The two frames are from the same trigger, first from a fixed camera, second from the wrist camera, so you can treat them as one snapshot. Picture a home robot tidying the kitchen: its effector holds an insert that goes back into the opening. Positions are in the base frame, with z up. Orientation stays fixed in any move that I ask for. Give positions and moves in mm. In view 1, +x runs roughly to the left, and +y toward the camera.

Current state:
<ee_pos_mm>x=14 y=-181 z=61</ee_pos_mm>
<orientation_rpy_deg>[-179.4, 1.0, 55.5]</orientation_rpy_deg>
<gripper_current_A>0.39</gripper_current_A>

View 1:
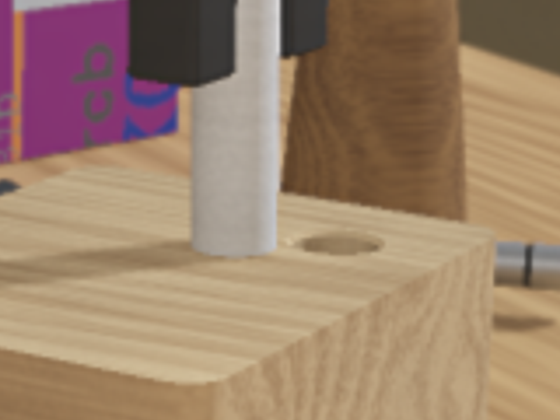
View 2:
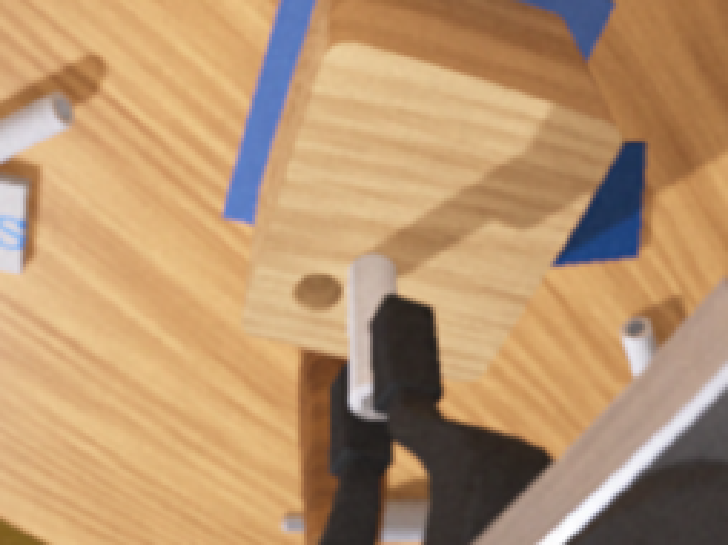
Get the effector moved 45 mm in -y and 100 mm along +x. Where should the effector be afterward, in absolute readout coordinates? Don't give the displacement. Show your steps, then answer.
Now at x=14 y=-181 z=61
Move by x=100 y=-45 z=0
x: 14 + 100 = 114
y: -181 - 45 = -226
z: 61 + 0 = 61
Answer: x=114 y=-226 z=61
